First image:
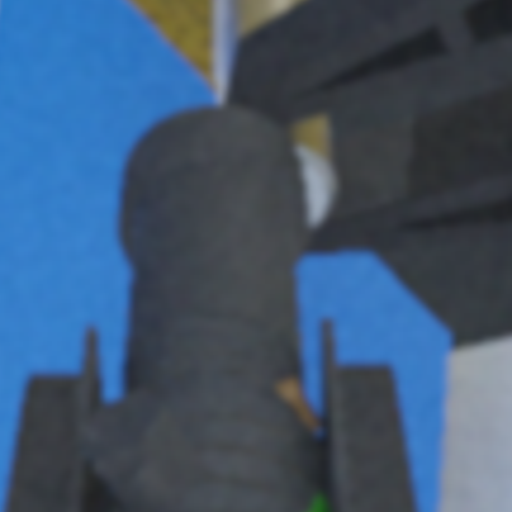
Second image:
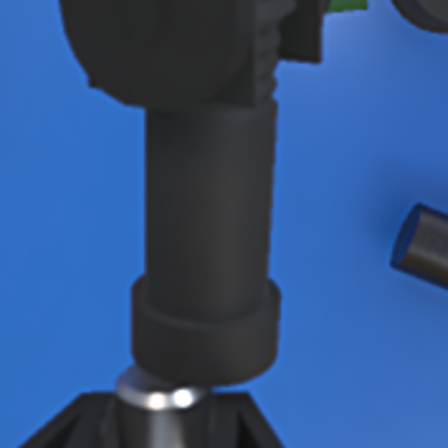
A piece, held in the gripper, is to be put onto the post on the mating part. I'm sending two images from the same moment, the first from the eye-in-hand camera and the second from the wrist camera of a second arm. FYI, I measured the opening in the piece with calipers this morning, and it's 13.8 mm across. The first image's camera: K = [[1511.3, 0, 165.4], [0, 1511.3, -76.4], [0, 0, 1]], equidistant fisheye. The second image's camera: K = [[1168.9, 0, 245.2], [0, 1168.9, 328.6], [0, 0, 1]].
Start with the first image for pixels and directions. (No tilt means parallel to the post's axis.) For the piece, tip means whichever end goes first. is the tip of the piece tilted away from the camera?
yes
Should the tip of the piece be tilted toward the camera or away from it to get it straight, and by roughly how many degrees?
Toward the camera, 3°
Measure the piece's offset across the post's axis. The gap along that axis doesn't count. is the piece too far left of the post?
yes
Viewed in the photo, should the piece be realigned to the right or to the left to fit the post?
Right
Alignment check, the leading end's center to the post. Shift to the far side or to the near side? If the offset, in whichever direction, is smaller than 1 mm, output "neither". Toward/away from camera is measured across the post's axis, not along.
far side
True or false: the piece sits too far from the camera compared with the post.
False
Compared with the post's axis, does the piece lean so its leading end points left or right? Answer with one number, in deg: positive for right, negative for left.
0
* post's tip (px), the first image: [277, 198]
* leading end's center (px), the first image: [213, 184]
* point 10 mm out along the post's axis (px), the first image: [281, 251]
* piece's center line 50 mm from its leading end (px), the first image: [212, 483]
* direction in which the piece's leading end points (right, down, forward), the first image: [0.03, -0.36, 0.93]
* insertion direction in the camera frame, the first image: [0.02, -0.42, 0.91]
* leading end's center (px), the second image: [204, 350]
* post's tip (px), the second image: [163, 374]
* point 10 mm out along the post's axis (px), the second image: [159, 310]
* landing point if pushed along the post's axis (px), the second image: [204, 355]
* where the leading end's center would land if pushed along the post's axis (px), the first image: [213, 180]
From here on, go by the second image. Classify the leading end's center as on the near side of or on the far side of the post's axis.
far side
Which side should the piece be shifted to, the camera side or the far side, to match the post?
The camera side, 5 mm.
